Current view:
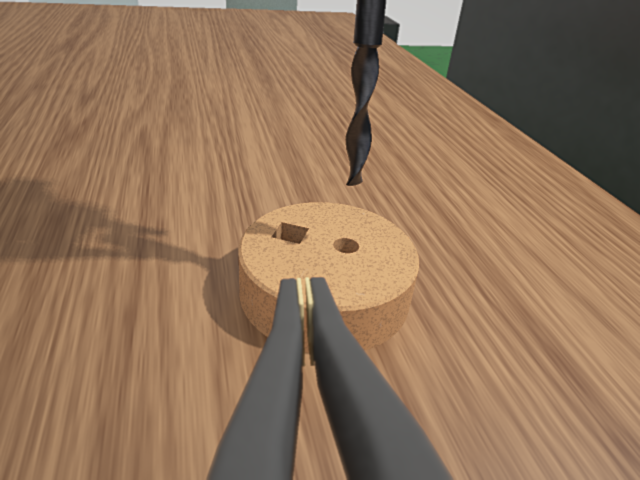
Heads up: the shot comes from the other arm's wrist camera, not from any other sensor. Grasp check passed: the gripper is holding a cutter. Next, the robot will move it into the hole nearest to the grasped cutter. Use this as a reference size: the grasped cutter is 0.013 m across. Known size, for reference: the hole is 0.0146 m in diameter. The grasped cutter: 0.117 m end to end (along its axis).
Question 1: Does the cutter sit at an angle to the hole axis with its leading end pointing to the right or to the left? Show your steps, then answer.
Leading end at [354, 182]
50 mm back along its center line: [364, 80]
If it were straight, that would be at [367, 84]
The difference has a component of 3.5 px to the left
At about 2.19 px/mm, that's 3.5 / 2.19 = 1.6 mm
Its top leans asin(1.6 / 50) = 2° that way, so its leading end points to the right
=> Right
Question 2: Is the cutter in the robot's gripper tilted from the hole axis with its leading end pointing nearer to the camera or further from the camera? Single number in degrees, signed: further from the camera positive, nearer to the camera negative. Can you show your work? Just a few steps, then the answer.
If it were straight, the cutter would be seen about 62° from end-on
It's seen about 71° from end-on
Its top leans 71 - 62 = 9° further from the camera, so its leading end points nearer to the camera
=> -9
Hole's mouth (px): [346, 245]
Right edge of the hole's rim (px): [359, 247]
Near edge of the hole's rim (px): [345, 253]
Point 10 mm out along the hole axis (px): [348, 230]
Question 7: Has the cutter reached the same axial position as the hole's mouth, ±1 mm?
No
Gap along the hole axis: 39.3 mm
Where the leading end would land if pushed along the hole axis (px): [346, 245]
